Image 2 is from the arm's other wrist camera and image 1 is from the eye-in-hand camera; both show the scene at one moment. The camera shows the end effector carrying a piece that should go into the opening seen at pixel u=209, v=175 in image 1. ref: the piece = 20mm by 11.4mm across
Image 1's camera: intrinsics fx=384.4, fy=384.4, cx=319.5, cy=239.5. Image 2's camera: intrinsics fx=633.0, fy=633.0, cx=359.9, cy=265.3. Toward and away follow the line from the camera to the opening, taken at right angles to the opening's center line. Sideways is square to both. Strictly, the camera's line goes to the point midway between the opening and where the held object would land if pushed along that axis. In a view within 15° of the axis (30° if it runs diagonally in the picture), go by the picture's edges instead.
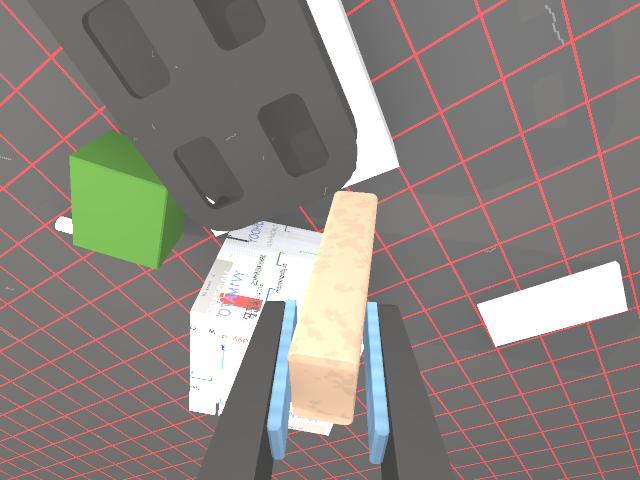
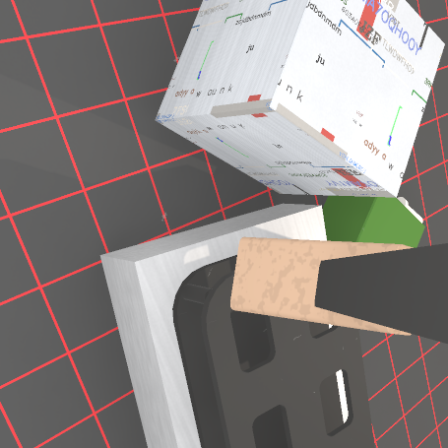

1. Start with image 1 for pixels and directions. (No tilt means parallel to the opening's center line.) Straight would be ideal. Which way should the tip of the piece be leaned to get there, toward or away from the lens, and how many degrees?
Away from the lens, 5.0°
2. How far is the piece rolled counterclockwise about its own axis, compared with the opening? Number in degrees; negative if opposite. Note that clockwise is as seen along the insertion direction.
-25.2
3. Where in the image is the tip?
[354, 223]
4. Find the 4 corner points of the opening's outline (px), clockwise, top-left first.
[169, 151], [207, 132], [247, 197], [211, 212]
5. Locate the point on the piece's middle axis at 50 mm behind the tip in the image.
[323, 386]
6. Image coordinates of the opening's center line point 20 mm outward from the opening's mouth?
[186, 206]
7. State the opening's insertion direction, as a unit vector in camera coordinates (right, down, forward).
[0.07, -0.56, 0.82]
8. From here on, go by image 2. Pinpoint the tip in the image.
[249, 275]
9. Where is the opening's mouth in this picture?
[321, 303]
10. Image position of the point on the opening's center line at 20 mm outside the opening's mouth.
[364, 312]
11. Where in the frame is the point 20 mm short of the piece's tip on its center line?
[303, 280]
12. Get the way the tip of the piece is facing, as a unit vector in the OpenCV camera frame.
[-0.80, -0.06, 0.60]
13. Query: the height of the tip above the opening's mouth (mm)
16.2 mm
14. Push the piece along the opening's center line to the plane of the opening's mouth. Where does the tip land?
[216, 269]
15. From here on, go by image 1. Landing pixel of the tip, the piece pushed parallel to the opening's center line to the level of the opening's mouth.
[354, 195]
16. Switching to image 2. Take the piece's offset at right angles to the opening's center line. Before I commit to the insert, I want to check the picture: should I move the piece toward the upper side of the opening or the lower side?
Move it toward the lower side in the picture.
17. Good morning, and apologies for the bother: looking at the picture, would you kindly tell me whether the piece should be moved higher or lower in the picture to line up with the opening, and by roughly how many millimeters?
Lower, by 4.3 mm
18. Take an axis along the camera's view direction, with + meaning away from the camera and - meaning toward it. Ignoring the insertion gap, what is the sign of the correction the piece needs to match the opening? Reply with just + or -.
+
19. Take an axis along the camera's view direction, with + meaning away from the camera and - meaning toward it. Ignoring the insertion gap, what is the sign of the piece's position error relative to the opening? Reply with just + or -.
-
